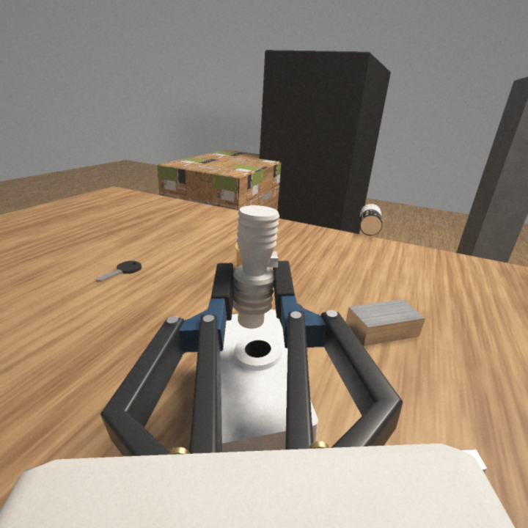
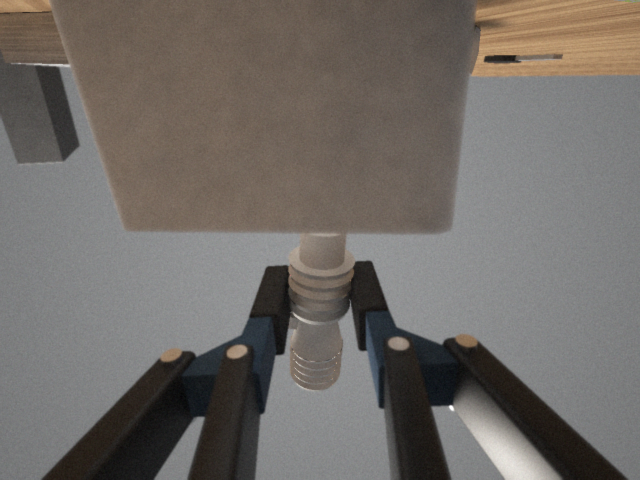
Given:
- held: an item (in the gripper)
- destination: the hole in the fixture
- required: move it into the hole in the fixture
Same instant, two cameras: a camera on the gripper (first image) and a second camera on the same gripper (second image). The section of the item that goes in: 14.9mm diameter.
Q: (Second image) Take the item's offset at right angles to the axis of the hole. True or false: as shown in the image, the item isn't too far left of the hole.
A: True
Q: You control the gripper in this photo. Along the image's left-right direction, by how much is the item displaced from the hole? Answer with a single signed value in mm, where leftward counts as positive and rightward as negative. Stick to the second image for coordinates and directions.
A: -3.4 mm
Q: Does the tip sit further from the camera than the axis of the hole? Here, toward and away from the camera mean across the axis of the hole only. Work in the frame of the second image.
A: yes
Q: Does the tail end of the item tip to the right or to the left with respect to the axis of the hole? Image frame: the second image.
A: left
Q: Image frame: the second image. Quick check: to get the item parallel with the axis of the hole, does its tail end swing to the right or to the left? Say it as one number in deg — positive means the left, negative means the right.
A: -6
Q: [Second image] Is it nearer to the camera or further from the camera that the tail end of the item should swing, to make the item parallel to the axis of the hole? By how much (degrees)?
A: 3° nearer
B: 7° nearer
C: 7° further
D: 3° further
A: A
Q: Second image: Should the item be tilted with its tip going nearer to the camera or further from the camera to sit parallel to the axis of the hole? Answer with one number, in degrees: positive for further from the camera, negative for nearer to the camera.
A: 3
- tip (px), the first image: (250, 321)
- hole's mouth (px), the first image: (257, 348)
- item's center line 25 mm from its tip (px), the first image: (253, 282)
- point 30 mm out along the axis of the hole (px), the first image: (255, 305)
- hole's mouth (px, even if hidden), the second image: (308, 172)
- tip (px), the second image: (323, 226)
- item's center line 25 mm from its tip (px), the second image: (319, 291)
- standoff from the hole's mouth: 17.9 mm
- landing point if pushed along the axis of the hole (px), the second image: (320, 170)
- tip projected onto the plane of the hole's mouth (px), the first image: (252, 346)
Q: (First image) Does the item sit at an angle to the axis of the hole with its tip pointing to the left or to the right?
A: left
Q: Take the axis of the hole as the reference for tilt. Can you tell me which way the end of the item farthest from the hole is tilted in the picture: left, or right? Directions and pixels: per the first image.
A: Right
